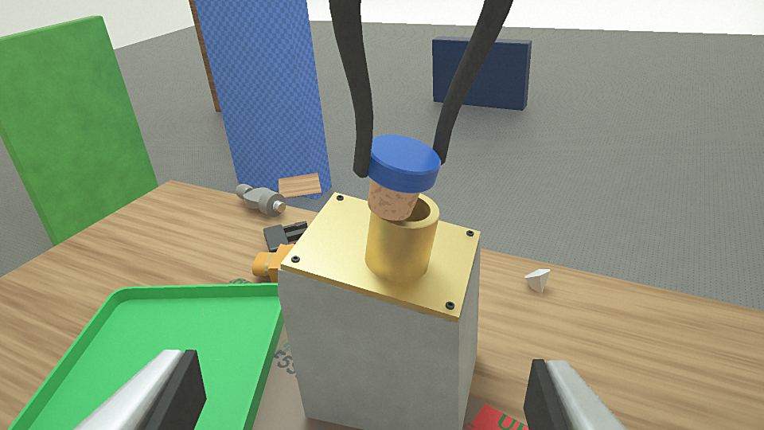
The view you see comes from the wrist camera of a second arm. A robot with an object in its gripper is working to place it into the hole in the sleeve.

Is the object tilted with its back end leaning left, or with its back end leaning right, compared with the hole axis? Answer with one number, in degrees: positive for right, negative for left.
+6
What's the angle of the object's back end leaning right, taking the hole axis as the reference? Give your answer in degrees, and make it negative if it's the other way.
+6
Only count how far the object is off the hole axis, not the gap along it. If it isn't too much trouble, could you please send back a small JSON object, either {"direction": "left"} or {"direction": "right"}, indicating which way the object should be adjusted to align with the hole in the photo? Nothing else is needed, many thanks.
{"direction": "right"}
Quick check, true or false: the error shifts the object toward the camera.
True
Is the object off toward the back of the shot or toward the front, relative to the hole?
Toward the front
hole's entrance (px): [406, 207]
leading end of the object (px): [389, 206]
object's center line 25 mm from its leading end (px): [402, 161]
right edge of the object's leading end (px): [411, 212]
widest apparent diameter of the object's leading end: 45 px
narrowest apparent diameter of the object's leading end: 25 px
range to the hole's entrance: 25.4 cm
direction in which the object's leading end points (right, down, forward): [-0.22, 0.80, 0.56]
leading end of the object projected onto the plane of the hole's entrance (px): [388, 213]
